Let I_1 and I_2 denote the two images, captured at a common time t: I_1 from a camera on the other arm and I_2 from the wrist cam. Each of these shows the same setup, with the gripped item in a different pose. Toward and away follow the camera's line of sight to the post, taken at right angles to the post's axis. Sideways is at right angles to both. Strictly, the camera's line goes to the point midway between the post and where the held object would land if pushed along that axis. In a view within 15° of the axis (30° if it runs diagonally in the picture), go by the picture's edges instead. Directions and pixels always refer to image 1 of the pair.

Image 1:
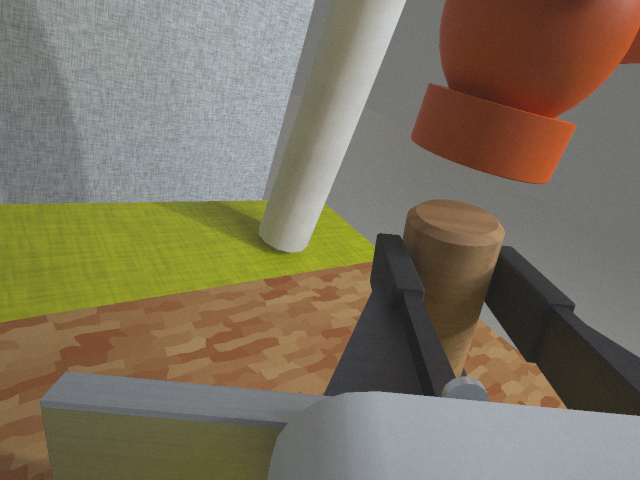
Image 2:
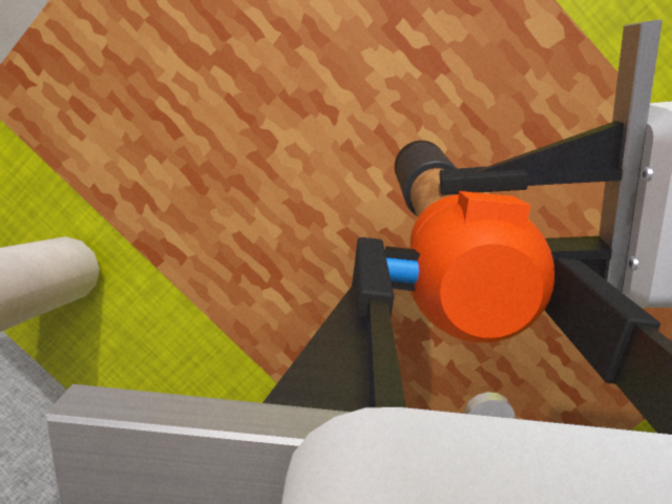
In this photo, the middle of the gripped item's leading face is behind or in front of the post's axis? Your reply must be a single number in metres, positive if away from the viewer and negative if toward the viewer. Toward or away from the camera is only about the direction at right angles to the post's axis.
0.0037
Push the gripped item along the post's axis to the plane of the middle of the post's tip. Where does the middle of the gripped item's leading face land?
(463, 211)
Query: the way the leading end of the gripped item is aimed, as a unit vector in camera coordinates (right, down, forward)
[-0.25, 0.88, 0.40]

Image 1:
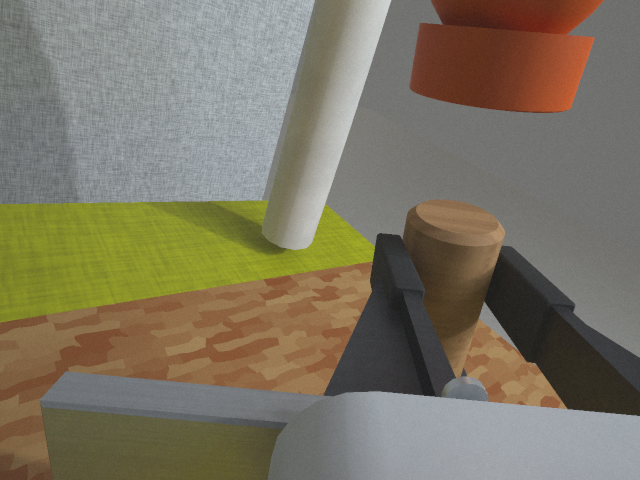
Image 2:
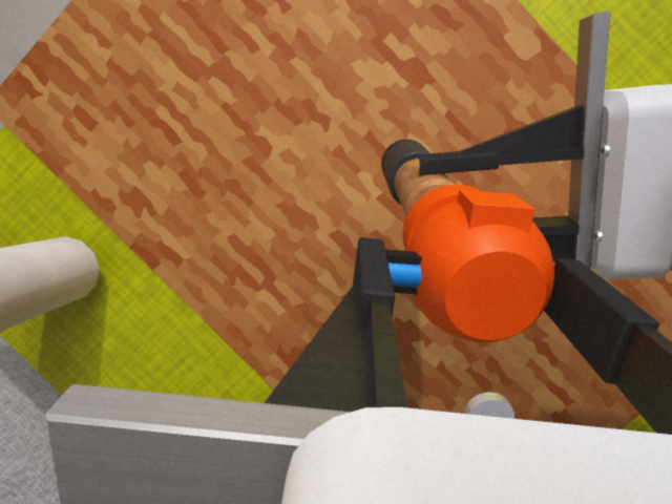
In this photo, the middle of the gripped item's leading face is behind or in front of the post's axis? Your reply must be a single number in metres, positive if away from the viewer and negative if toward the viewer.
0.0000
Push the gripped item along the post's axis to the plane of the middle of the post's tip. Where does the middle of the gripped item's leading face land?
(456, 215)
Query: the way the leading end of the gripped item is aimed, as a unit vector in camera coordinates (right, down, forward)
[-0.07, 0.88, 0.46]
